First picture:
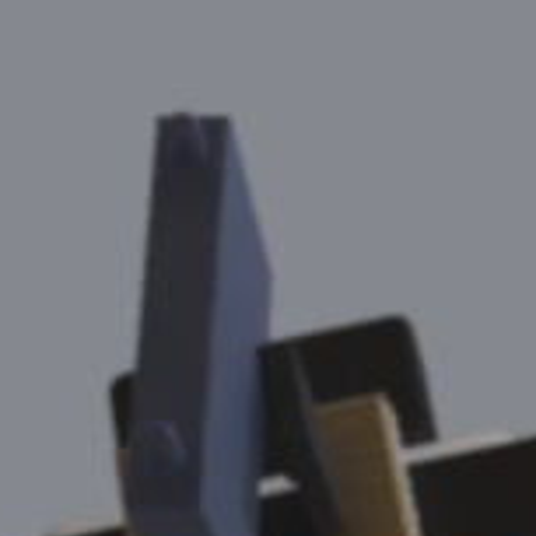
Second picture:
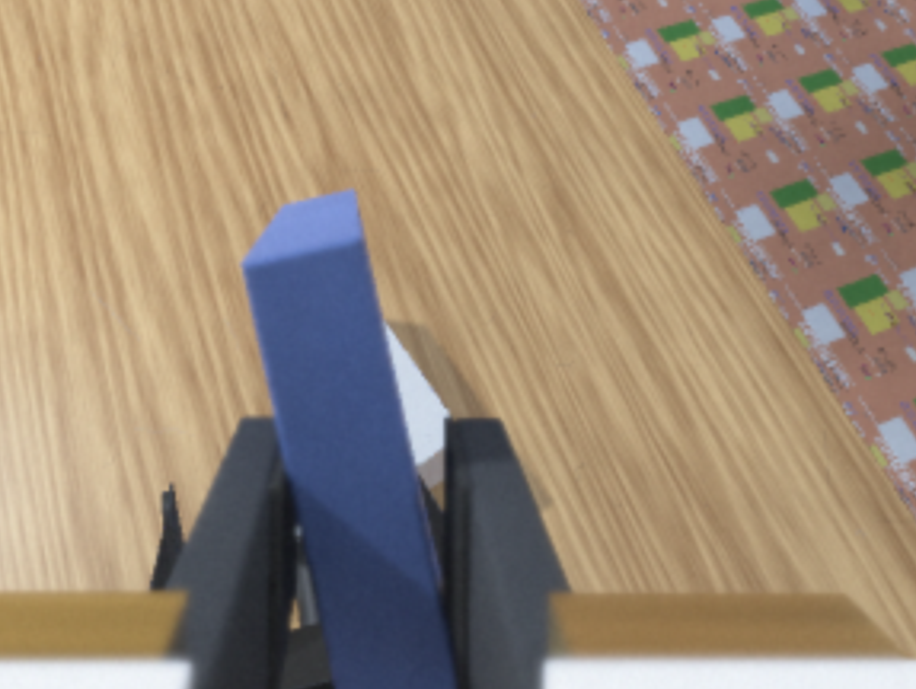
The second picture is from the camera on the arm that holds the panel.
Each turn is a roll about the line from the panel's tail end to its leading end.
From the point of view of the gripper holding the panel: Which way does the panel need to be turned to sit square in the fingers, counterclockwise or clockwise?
Clockwise

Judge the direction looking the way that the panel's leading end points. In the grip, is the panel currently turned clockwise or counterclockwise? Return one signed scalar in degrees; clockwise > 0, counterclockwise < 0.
-13
